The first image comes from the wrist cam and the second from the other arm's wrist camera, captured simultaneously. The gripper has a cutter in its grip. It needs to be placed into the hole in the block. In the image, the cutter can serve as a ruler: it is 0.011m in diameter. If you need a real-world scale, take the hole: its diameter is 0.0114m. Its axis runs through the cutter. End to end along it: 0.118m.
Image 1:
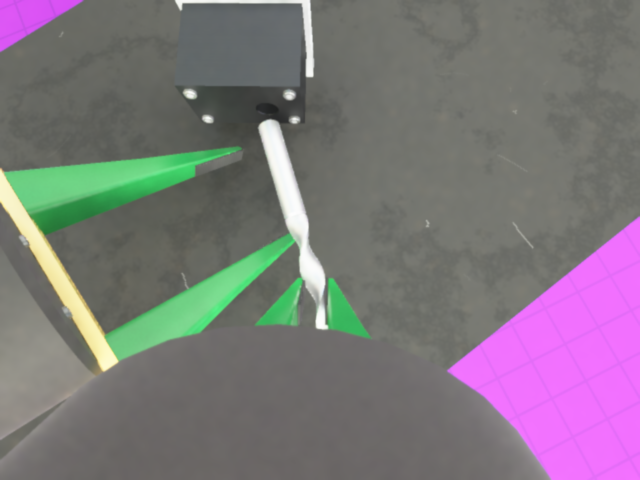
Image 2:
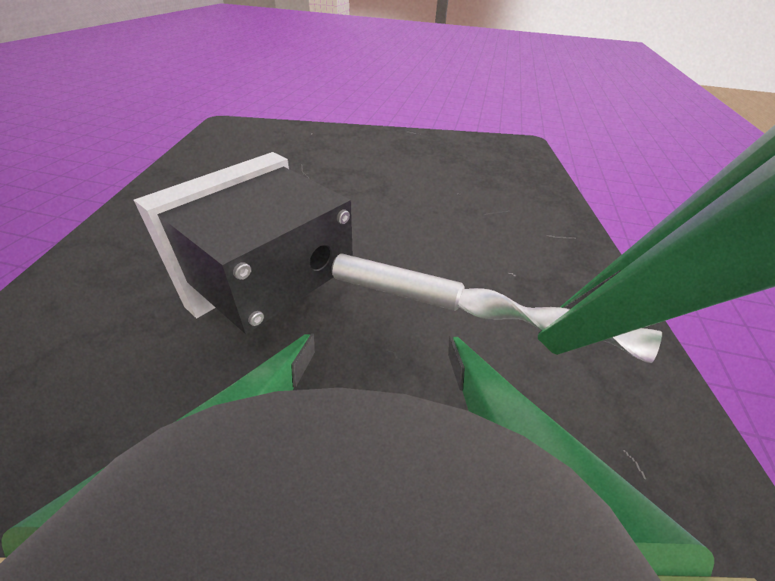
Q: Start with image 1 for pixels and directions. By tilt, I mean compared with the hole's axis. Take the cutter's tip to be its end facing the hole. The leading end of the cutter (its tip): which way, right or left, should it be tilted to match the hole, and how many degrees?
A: Right, 17°

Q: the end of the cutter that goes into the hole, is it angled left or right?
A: left

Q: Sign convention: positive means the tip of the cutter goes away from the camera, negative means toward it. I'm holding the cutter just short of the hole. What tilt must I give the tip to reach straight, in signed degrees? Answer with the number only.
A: -7

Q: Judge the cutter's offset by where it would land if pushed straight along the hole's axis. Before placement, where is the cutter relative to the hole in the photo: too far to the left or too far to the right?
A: It's too far to the right.
